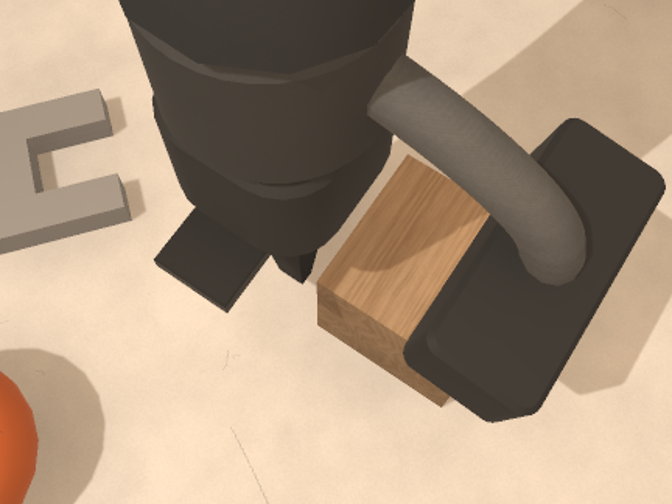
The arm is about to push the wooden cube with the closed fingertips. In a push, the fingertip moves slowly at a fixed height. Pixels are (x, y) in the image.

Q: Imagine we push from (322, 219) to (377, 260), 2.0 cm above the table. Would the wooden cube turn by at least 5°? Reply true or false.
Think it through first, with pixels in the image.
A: In the image, it goes mostly right.
The center of mass is at (425, 285). Projected to the push's height, it's at (422, 291).
The push's line passes through the center of mass.
Pushing right, through the center of mass, slides it with almost no turn.
Answer: false
